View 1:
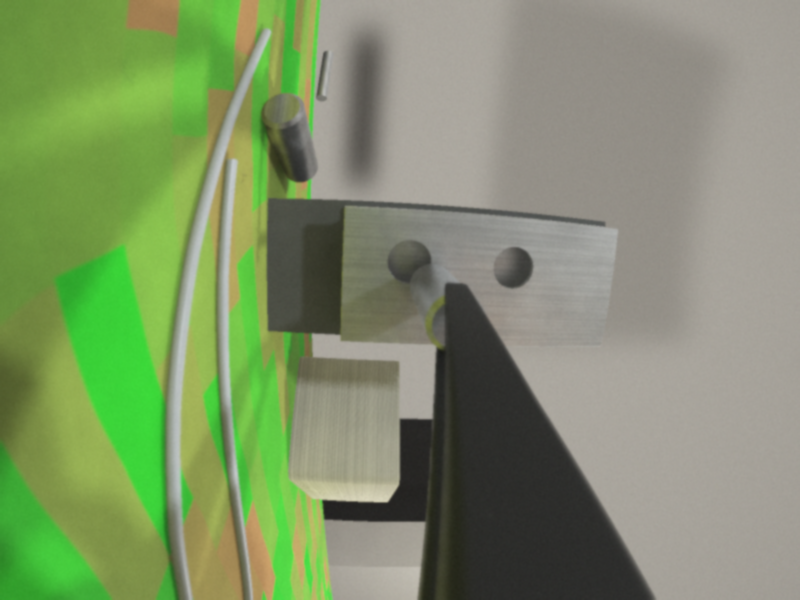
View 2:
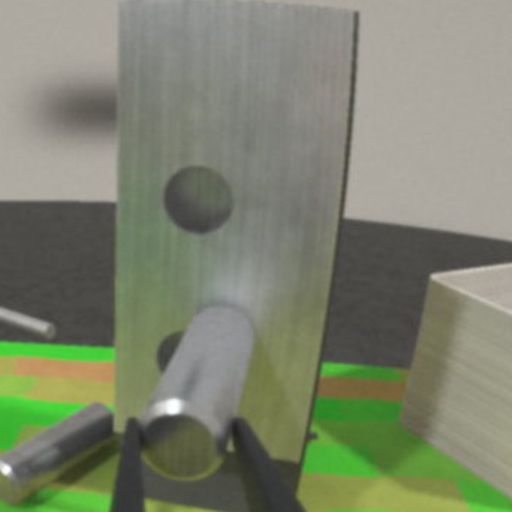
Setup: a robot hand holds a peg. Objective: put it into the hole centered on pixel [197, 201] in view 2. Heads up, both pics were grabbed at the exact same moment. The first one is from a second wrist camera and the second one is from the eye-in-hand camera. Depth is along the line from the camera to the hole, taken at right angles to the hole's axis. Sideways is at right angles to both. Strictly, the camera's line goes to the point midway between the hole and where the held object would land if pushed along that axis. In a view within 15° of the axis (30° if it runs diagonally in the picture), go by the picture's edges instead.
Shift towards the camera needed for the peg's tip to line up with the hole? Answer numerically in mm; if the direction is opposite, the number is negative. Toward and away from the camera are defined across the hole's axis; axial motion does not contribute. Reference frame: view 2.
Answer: +32.5

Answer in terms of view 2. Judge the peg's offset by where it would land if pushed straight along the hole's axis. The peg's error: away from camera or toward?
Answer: Away from the camera.

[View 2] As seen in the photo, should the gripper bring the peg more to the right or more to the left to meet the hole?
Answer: It should bring it more to the left.

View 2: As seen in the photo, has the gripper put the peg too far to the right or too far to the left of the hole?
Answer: It has put it too far to the right.

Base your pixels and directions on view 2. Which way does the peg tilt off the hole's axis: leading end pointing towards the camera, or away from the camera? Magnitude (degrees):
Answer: 0.0 degrees
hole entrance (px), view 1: x=513, y=267
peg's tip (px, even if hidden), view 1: x=431, y=284
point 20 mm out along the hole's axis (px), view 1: x=528, y=275
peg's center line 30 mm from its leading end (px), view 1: x=440, y=299
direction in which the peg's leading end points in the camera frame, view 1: [-0.05, -0.22, 0.97]
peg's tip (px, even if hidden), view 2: x=221, y=335
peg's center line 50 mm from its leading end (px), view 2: x=191, y=414
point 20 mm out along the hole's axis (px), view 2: x=184, y=214
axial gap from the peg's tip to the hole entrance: 1.3 mm
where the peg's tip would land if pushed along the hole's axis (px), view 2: x=222, y=334
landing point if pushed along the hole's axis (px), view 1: x=430, y=284
